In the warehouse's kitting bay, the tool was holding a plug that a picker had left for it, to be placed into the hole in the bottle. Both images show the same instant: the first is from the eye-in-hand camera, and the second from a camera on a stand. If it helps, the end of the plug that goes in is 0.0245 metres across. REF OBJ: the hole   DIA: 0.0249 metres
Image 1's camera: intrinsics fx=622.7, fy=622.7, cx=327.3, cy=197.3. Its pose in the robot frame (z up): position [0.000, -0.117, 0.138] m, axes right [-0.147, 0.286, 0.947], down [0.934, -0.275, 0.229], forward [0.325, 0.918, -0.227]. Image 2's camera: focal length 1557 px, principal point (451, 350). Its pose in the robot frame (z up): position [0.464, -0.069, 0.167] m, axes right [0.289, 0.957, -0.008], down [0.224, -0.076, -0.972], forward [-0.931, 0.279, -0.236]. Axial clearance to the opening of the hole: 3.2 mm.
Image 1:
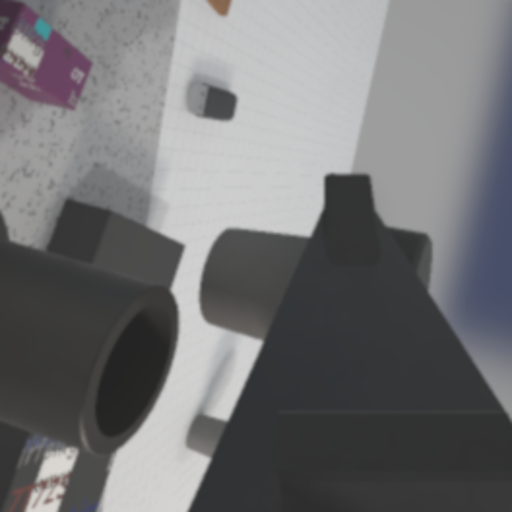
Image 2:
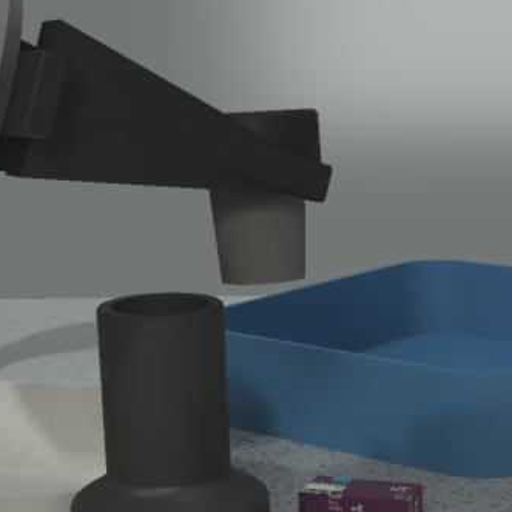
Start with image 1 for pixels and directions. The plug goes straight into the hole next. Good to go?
Not yet. Tilt the plug's tail end 3 deg toward the bottom of the picture and 4 deg to the far side, pivoting on its leading end. Shift the plug 22 mm toward the bottom of the picture and 19 mm to the near side. Then push it straight in.
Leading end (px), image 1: (223, 275)
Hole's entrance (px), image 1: (137, 369)
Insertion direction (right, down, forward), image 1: [-0.95, -0.23, 0.23]
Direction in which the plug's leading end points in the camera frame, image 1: [-0.95, -0.16, 0.27]
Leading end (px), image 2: (263, 279)
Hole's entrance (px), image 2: (160, 304)
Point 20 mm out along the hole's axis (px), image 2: (156, 226)
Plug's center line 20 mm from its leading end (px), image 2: (258, 203)
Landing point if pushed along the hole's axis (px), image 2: (264, 291)
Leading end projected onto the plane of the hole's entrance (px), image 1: (210, 272)
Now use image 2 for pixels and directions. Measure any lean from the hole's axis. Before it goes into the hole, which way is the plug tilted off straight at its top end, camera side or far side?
Far side
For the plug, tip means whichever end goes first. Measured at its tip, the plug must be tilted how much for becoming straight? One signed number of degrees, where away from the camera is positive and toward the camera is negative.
+4°
